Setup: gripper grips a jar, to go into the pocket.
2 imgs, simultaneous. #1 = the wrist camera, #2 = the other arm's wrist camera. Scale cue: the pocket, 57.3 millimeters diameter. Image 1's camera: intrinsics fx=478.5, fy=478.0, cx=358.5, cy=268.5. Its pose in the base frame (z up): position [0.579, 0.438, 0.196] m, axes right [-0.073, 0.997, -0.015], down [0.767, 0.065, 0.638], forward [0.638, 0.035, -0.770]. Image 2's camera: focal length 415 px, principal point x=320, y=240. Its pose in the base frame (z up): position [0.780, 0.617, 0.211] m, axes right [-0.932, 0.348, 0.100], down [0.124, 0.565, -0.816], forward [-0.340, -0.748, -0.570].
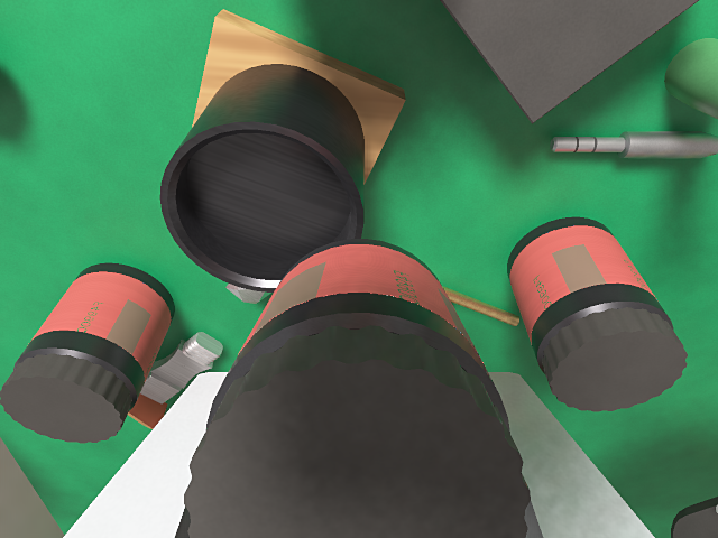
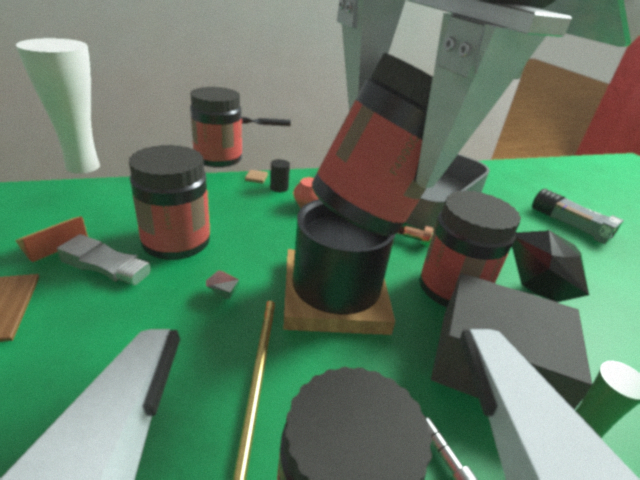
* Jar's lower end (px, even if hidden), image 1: x=360, y=325
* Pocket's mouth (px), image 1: x=263, y=218
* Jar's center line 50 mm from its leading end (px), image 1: x=358, y=421
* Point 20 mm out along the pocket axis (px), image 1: x=252, y=256
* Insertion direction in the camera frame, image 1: [0.01, -0.64, 0.77]
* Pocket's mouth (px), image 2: x=346, y=221
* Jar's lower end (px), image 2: x=353, y=209
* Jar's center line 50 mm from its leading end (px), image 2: x=402, y=126
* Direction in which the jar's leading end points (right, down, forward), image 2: [-0.46, 0.81, 0.36]
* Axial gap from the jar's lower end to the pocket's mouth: 31.1 mm
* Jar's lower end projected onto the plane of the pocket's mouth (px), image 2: x=345, y=254
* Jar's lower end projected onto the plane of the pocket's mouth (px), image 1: x=361, y=260

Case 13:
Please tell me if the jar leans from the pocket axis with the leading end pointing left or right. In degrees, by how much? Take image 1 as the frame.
Right, 4°

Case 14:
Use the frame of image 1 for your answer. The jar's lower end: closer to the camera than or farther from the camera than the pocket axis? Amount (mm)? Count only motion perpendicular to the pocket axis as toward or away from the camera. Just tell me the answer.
Farther, 11.5 mm

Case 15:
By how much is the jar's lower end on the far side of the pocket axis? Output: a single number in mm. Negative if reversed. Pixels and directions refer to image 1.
11.5

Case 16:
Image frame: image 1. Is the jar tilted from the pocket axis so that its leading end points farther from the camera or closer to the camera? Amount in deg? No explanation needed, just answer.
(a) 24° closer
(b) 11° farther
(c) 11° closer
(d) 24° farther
d

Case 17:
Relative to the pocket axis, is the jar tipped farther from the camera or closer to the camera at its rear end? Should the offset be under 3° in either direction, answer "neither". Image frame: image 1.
Closer

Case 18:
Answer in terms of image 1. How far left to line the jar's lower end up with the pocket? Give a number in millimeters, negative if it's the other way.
34.6

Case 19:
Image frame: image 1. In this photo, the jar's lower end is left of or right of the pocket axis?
Right
